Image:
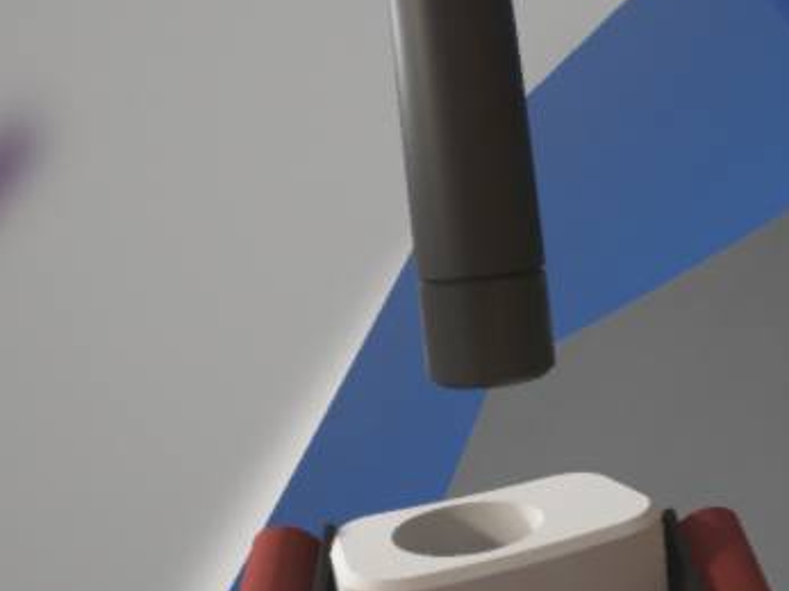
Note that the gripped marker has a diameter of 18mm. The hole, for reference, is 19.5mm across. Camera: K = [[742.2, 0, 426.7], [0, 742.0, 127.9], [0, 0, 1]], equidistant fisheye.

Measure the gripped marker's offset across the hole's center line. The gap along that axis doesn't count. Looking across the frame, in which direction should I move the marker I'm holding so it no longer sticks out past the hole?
To the left.
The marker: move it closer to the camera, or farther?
Closer
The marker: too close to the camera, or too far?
Too far
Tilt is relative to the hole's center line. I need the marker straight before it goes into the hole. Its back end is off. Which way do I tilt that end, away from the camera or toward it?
Away from the camera.
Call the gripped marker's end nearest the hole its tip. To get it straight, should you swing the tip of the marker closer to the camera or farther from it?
closer
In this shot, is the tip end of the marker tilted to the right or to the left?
It's tilted to the left.
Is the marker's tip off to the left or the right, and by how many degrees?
The left, 2.0°
